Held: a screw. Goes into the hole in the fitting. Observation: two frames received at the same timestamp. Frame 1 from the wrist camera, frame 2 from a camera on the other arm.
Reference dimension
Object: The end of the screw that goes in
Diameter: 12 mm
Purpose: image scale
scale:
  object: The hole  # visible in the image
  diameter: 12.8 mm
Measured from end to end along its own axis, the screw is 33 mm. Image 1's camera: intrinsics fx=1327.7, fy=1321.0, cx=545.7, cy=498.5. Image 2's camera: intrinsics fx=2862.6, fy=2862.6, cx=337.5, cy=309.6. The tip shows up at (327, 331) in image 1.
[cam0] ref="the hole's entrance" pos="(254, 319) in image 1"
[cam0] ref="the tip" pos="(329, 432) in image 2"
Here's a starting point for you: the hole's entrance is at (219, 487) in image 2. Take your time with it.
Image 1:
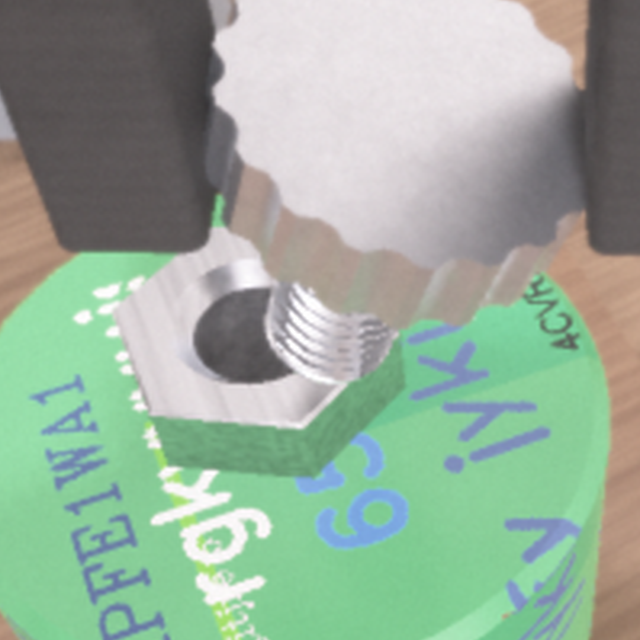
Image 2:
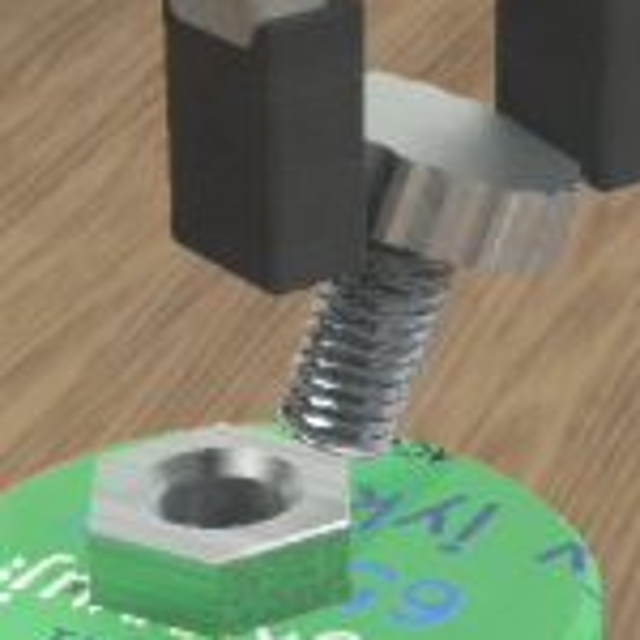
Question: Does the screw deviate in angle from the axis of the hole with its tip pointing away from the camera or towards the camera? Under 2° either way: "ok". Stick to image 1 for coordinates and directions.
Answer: away

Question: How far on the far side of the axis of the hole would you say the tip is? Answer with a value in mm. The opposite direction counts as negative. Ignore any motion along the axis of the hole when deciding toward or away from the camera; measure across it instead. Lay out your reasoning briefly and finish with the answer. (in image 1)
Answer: Image 1: tip at (327, 331), hole at (254, 319)
Image 2: tip at (329, 432), hole at (219, 487)
Let g be the gap along the axis, d the offset away from image 1's camera, and s the offset to the right in image 1
s ≈ 6.5 mm
In image 1 it looks -2.4 mm out along the axis: 0.68 g + 0.73 d - 0.03 s = -2.4
In image 2 it looks 10.9 mm across the axis (right is positive): -0.75 d + 0.67 s = 10.9
Solving: g = 6.1 mm, d = -8.7 mm
=> -8.7

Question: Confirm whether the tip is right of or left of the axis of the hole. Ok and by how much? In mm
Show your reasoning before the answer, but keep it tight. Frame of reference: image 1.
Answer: Tip at (327, 331), hole at (254, 319)
Gap along the axis ≈ 6.1 mm
Pushed straight in, it lands at (334, 372)
Its miss has a component of 67.6 px right
Scale that way ≈ 10.34 px/mm
Offset = 67.6 / 10.34 = 6.5 mm
=> right, 6.5 mm

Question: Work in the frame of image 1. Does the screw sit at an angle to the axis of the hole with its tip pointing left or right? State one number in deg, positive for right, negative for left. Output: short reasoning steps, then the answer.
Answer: Tip at (327, 331)
30 mm back along its center line: (407, 123)
If it were straight, that would be at (279, 63)
The difference has a component of 110.5 px right
At about 13.57 px/mm, that's 110.5 / 13.57 = 8.1 mm
Its top leans asin(8.1 / 30) = 16° that way, so its tip points left
=> -16

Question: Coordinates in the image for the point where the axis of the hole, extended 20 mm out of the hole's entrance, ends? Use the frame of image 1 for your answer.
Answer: (216, 165)

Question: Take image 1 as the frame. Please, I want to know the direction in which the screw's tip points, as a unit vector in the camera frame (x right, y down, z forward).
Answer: [-0.34, 0.41, 0.85]

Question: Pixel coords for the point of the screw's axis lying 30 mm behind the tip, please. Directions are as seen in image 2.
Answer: (434, 153)

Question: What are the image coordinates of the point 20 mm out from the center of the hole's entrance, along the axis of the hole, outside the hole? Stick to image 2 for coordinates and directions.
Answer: (213, 302)

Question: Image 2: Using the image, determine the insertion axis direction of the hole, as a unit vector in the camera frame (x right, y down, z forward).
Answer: [0.01, 0.91, 0.42]

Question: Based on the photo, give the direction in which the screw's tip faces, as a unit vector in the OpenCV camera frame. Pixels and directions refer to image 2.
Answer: [-0.33, 0.89, 0.32]

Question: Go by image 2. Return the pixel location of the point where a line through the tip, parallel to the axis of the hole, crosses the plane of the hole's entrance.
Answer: (330, 487)

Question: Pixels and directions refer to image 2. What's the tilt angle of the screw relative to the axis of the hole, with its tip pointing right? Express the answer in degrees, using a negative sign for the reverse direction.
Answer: -20
